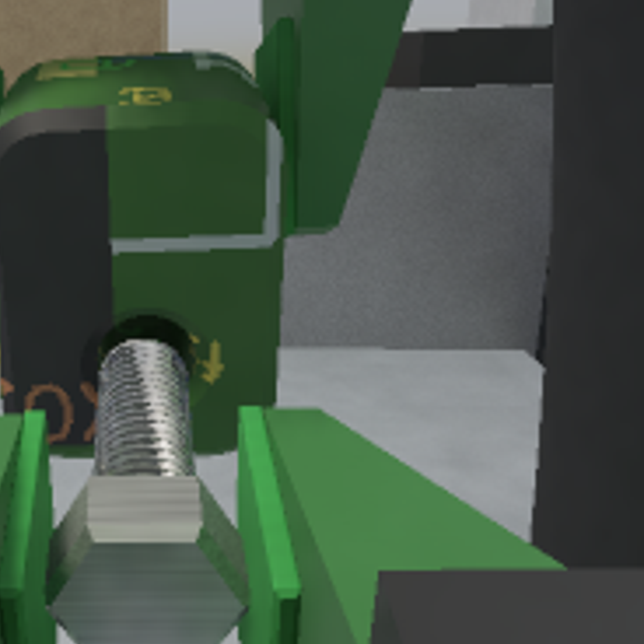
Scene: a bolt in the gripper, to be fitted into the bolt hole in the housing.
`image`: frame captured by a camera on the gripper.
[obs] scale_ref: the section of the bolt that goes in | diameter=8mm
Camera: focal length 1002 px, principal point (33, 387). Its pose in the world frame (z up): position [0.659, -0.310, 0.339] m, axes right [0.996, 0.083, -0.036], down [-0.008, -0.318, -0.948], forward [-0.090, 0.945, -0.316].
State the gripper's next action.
It's lined up and straight, so guide it straight in.

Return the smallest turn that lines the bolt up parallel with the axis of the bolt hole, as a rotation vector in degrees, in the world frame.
[0, 0, 0]

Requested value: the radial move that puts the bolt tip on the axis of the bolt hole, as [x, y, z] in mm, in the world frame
[0.4, 0.0, 0.0]

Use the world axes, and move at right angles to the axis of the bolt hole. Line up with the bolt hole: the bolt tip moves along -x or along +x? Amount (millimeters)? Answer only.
+x, 0.4 mm

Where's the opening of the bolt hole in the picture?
(146, 366)

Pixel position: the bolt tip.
(142, 374)

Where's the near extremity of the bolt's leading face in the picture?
(141, 337)

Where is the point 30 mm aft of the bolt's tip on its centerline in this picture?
(146, 604)

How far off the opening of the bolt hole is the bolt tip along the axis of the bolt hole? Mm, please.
1.5 mm

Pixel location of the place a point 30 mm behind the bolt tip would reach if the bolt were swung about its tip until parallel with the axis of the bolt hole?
(148, 602)

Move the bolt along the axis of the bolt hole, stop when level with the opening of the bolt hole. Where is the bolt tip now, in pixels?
(142, 366)
